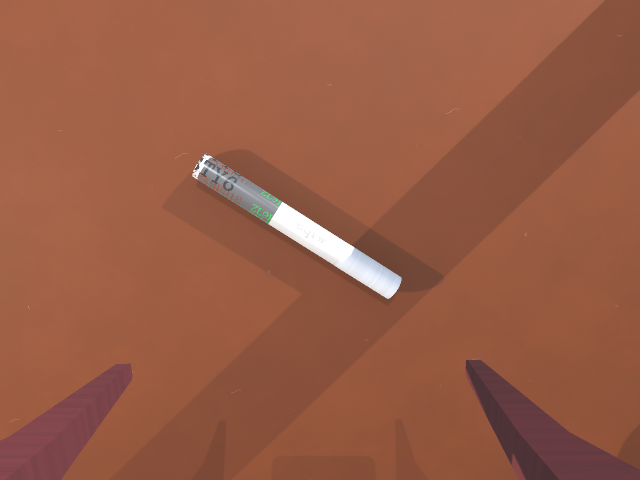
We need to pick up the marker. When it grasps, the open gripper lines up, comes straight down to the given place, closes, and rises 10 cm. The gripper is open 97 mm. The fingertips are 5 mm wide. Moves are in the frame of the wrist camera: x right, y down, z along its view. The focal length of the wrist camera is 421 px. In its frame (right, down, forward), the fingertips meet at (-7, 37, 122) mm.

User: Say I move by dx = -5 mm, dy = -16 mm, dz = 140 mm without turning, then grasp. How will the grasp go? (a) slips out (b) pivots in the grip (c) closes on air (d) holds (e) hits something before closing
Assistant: e

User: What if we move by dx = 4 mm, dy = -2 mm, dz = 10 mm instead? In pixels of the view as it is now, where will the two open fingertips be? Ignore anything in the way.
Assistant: (157, 355) and (466, 351)

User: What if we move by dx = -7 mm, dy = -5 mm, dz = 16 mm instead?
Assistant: (132, 340) and (426, 336)

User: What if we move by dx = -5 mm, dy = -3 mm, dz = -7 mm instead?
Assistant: (102, 366) and (457, 362)

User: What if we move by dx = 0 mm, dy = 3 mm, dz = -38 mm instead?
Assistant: (49, 442) and (531, 438)
